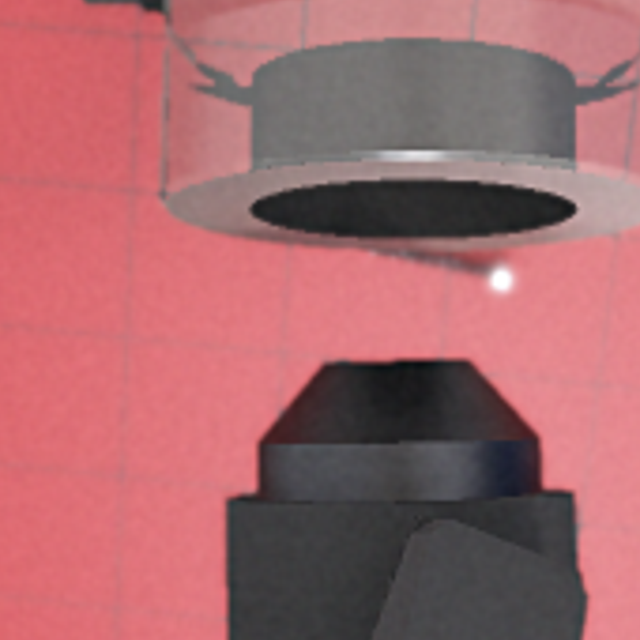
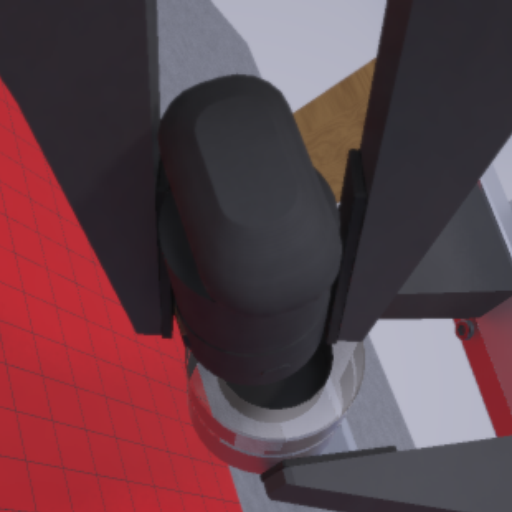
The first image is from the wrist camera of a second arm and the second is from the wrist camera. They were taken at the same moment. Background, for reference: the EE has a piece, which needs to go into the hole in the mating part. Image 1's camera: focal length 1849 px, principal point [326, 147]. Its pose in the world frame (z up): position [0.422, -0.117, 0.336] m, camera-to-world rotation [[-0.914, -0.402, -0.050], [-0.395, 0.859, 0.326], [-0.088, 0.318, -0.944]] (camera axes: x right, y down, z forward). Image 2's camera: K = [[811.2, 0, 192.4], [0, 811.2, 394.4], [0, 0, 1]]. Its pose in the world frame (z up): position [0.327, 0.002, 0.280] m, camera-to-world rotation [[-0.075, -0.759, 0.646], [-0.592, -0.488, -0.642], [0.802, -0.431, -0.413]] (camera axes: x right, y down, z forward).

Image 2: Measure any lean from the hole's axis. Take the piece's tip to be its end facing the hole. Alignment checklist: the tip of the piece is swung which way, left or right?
right
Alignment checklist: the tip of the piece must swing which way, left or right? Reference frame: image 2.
left
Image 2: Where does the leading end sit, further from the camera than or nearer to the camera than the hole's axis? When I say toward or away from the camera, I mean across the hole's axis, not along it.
Nearer
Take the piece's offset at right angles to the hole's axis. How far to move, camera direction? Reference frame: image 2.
0.9 mm away from the camera.
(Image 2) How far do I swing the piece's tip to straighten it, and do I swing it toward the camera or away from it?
3°, toward the camera
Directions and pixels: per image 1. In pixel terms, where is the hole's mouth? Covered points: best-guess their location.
[412, 212]
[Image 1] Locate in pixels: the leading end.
[396, 360]
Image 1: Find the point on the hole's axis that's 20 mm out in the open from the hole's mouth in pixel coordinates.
[413, 586]
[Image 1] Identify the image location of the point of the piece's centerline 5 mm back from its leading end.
[398, 450]
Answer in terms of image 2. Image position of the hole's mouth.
[275, 354]
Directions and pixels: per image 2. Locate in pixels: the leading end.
[253, 335]
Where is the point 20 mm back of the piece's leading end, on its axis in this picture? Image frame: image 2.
[251, 280]
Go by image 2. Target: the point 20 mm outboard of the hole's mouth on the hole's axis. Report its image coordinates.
[287, 298]
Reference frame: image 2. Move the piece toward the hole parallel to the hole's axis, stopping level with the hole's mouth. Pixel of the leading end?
[250, 354]
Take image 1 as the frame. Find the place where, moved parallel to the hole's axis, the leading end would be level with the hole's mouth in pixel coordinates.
[396, 224]
